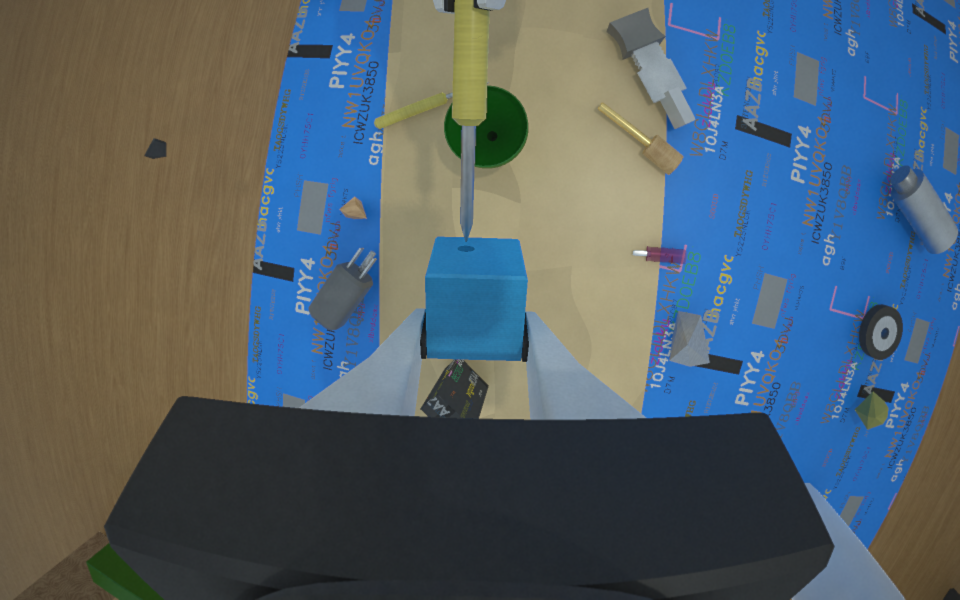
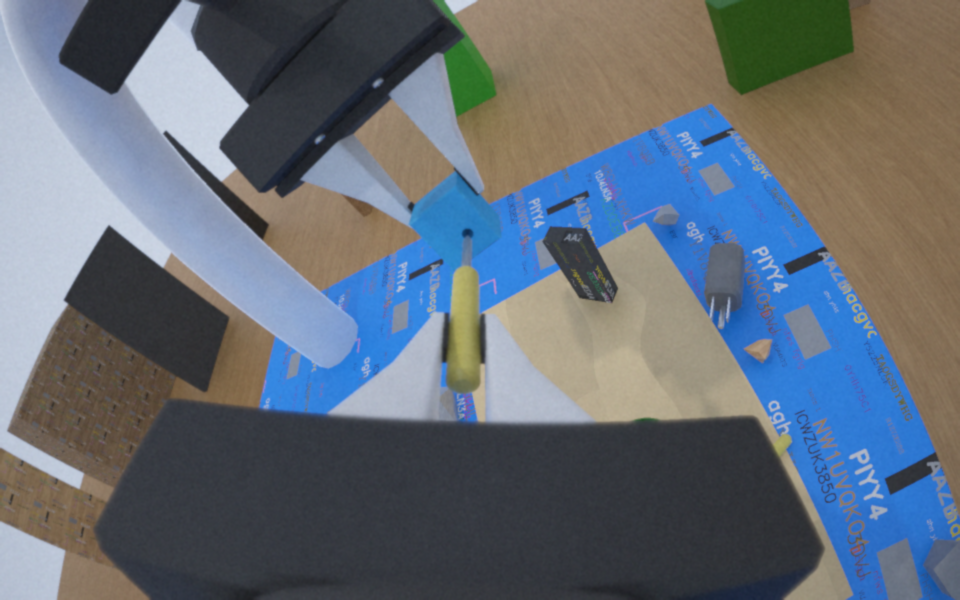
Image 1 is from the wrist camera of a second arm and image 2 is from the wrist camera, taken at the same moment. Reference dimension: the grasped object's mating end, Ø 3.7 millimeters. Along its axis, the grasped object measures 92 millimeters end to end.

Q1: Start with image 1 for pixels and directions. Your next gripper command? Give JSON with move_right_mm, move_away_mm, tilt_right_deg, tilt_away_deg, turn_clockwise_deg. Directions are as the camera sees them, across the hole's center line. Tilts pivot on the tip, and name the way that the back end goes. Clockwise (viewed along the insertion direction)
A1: {"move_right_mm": 0.0, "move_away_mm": 0.0, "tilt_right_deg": 0, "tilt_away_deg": 0, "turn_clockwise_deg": 0}
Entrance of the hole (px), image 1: (466, 248)
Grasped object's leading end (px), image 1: (466, 241)
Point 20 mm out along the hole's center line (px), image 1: (467, 181)
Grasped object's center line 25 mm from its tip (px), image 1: (468, 156)
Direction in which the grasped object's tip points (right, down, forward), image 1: [-0.03, 0.89, 0.45]
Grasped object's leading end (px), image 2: (467, 235)
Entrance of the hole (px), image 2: (467, 233)
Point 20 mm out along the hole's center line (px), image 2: (466, 254)
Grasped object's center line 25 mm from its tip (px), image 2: (466, 263)
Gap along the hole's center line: 2 mm
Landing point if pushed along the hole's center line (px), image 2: (467, 233)
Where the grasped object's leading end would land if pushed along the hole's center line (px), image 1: (466, 248)
